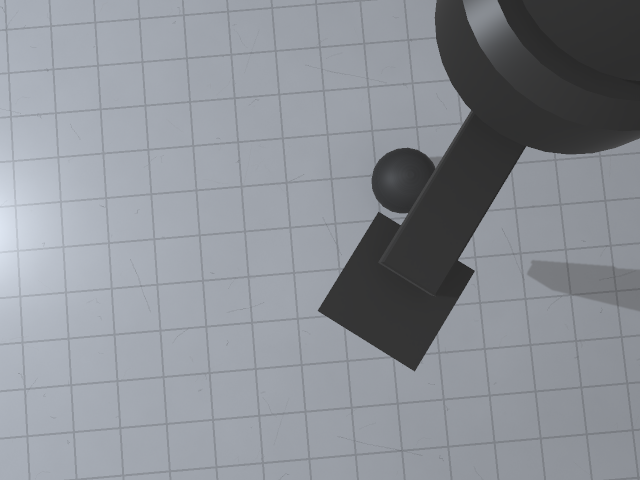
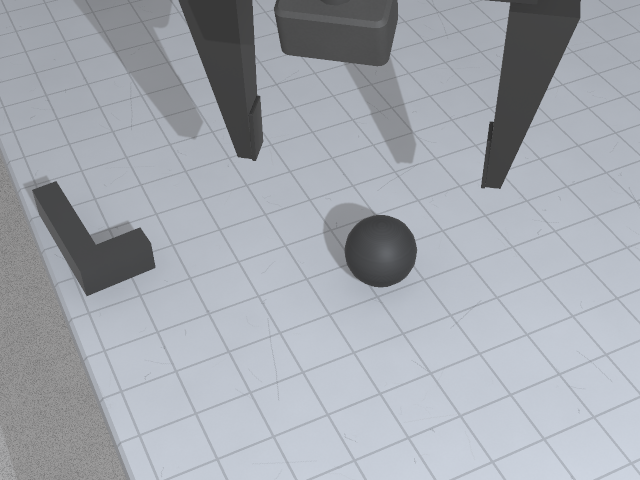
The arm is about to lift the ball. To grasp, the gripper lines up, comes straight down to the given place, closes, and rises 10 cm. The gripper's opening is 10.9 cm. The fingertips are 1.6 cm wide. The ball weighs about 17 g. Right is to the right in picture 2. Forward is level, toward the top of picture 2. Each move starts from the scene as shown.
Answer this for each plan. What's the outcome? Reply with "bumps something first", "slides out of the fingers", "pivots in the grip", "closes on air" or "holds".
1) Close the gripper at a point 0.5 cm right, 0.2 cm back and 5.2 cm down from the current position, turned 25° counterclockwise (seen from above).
holds
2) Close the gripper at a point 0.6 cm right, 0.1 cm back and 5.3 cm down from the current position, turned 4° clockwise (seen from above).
holds
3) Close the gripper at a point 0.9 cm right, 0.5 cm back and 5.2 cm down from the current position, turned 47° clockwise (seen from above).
holds
